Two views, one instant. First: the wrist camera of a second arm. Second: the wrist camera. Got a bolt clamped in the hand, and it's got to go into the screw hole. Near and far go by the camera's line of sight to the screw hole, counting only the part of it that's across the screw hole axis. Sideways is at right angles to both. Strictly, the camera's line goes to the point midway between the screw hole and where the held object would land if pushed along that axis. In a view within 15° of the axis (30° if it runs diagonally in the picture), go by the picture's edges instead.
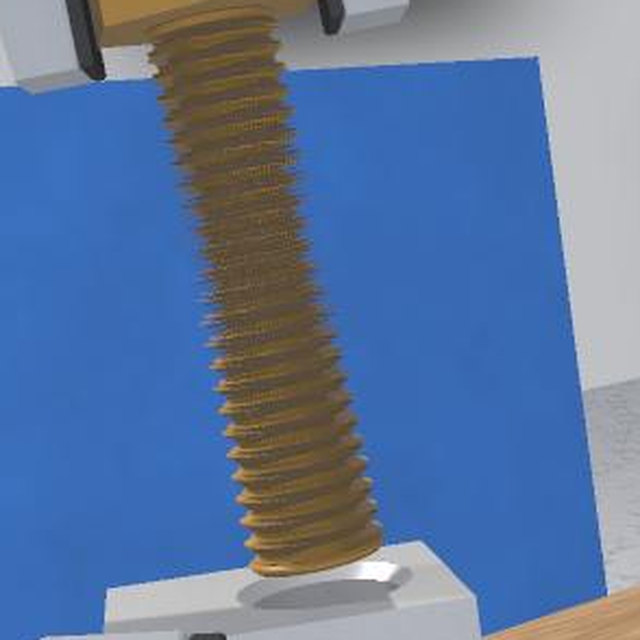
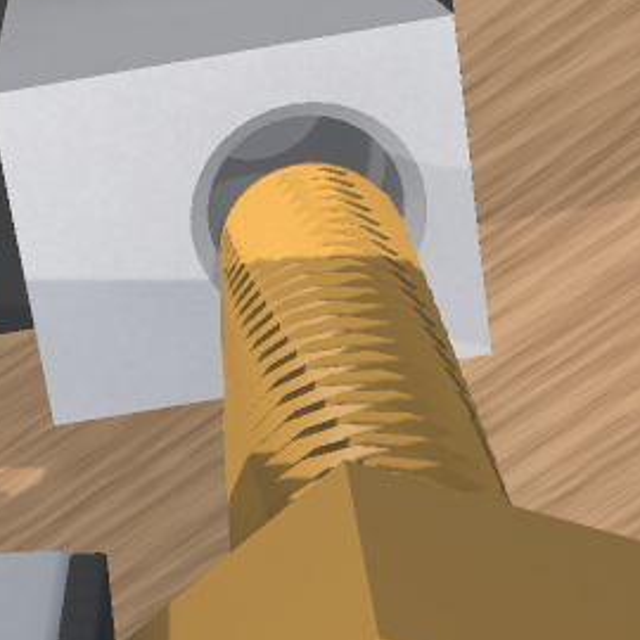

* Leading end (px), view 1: (318, 557)
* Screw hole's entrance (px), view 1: (324, 584)
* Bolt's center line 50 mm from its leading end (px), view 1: (247, 213)
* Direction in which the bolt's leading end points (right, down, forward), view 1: [0.20, 0.98, -0.02]
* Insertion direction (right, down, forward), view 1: [0.12, 0.99, -0.02]
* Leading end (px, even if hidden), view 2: (311, 248)
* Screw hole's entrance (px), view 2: (308, 216)
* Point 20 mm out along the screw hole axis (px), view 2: (340, 286)
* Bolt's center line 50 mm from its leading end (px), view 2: (361, 487)
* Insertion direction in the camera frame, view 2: [-0.01, -0.27, 0.96]
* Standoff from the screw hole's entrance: 4.4 mm
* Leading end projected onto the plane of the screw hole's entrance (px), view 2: (305, 233)
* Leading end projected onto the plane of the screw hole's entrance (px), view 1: (322, 588)
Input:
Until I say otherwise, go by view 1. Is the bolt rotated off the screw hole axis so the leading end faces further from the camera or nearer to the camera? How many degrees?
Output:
Nearer, 0.4°
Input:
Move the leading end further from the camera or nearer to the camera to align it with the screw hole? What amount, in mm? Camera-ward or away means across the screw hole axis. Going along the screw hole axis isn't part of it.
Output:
Further, 1.9 mm
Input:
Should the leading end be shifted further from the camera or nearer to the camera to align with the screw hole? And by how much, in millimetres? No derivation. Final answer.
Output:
Further, 1.9 mm
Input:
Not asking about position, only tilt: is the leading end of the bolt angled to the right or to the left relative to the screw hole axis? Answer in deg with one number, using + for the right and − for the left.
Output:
+4.4
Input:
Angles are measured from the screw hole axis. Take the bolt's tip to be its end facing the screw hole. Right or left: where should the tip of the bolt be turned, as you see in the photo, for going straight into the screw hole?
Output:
left
